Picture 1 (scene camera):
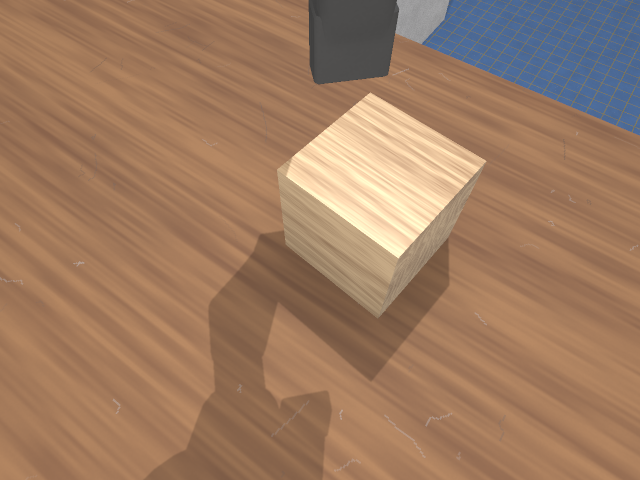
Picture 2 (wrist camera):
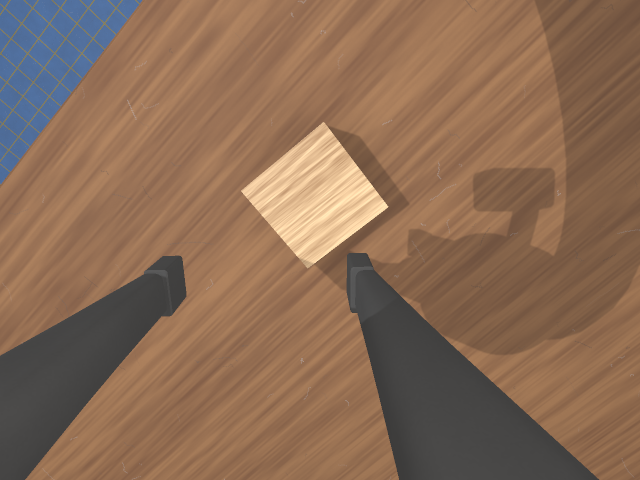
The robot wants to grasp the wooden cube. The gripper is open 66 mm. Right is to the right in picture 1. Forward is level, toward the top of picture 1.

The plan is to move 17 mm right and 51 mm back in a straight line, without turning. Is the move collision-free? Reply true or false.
true
